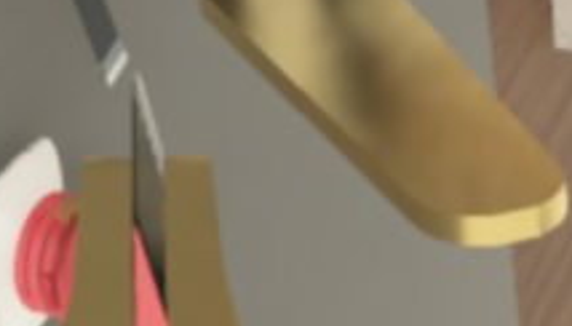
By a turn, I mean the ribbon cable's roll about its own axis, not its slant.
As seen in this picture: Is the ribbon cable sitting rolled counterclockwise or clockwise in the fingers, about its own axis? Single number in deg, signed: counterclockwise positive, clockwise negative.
14
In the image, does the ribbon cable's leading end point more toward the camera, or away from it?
away
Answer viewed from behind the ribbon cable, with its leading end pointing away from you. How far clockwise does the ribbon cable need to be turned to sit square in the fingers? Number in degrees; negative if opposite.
14
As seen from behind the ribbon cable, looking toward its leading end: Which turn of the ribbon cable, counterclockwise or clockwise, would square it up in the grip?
clockwise
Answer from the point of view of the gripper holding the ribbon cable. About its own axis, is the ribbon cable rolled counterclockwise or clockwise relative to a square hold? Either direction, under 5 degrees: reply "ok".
counterclockwise
